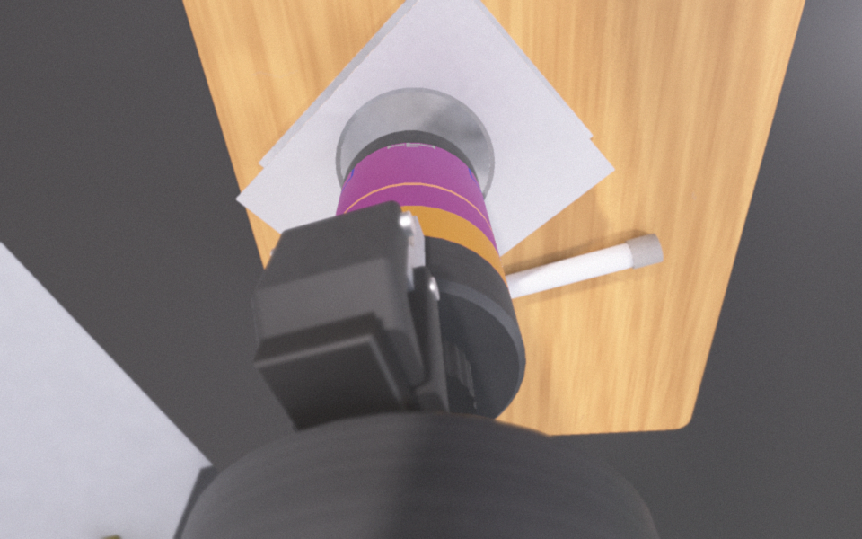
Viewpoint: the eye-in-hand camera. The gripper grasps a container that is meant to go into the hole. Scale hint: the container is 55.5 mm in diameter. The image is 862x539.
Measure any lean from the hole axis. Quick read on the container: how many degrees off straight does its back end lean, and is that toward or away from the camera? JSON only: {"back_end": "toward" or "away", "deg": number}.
{"back_end": "toward", "deg": 3}
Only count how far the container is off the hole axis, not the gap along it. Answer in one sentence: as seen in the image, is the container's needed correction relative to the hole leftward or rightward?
Its needed correction is rightward.
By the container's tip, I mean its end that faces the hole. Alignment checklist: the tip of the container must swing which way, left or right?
right
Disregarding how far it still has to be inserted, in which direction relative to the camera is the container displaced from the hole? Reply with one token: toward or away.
away
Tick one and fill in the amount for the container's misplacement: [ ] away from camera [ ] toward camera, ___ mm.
Away from camera, 6.6 mm
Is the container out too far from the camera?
Yes
